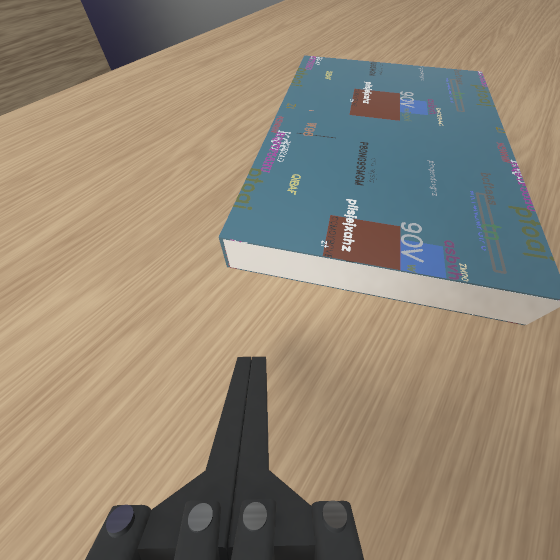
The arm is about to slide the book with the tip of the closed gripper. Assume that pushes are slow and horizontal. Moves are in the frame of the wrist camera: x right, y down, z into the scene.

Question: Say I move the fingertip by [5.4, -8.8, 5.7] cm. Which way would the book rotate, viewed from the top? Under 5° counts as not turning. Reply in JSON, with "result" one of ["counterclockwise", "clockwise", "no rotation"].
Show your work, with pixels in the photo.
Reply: The push goes from [252, 368] to [355, 184].
In the photo, it goes mostly up.
The center of mass is at [380, 149]. Projected to the push's height, it's at [382, 144].
The push's line passes through the center of mass.
Pushing up, through the center of mass, slides it with almost no turn.
Answer: {"result": "no rotation"}
